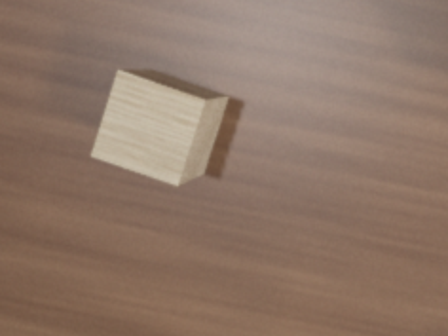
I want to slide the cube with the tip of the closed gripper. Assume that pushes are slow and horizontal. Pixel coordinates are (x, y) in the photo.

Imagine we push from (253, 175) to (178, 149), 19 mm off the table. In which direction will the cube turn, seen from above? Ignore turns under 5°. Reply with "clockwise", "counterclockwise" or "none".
clockwise
